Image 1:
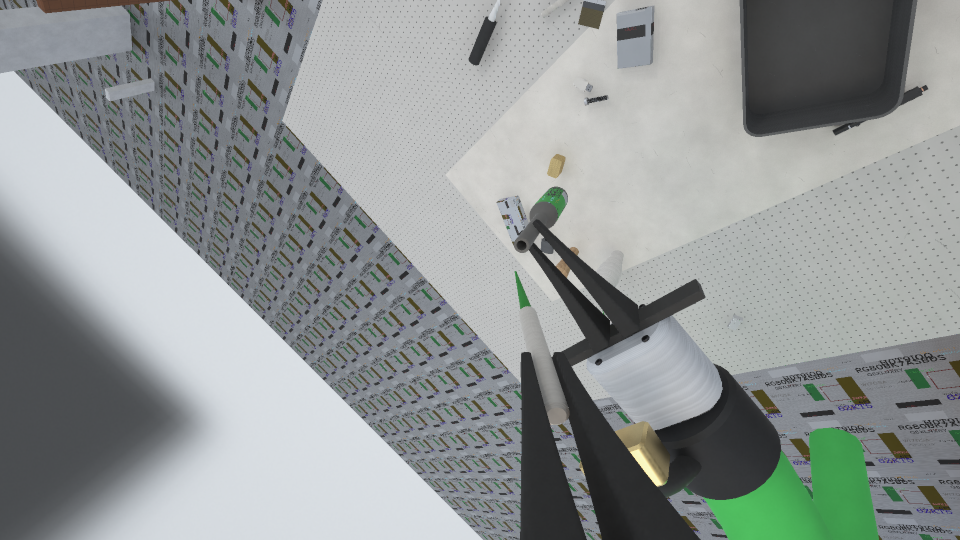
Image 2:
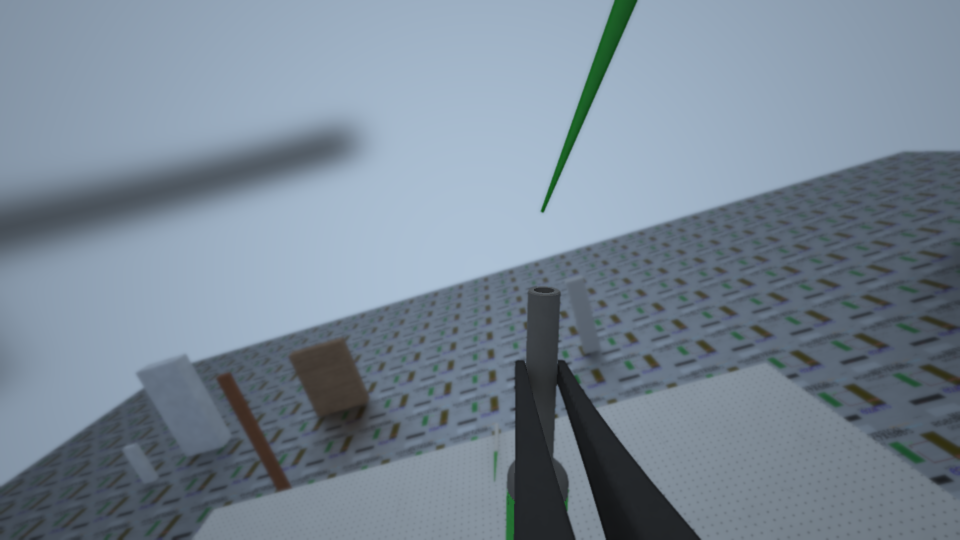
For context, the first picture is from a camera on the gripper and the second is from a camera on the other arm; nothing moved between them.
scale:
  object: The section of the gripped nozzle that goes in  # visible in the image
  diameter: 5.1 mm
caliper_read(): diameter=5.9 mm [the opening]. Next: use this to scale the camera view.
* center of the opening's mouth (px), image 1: (521, 245)
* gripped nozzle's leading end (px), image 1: (515, 271)
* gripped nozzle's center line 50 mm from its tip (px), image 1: (526, 309)
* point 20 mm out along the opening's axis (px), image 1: (512, 257)
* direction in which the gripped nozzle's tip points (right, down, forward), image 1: [-0.01, -0.31, 0.95]
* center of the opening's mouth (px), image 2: (544, 290)
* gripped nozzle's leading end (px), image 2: (542, 212)
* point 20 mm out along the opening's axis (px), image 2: (546, 220)
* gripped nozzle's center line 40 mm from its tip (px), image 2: (607, 46)
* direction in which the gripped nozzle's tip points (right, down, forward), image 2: [-0.31, 0.88, 0.36]
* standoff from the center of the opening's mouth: 23 mm
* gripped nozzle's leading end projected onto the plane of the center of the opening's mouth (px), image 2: (539, 296)
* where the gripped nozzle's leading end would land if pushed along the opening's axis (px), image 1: (525, 256)

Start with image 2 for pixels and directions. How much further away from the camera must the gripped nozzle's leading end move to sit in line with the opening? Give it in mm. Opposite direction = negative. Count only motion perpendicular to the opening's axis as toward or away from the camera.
+7

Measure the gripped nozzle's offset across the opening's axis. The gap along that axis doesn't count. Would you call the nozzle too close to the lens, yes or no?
Yes

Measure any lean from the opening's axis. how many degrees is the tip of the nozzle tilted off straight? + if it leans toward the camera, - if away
-6.1°

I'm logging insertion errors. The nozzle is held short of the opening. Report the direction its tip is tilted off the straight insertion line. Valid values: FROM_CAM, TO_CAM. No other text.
FROM_CAM

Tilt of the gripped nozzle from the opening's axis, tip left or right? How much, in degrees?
left, 19.6°

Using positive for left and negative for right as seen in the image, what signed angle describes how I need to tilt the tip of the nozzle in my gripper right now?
-19.6°

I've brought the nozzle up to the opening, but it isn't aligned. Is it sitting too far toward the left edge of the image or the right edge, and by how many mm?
The left edge, 1 mm

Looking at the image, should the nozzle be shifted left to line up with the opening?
No

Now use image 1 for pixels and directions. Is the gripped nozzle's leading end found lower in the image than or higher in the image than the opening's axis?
lower

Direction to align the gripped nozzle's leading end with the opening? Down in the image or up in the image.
up

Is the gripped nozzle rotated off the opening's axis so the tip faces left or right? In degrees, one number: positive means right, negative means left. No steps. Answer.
-19.6

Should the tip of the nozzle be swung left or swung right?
It should be swung right.
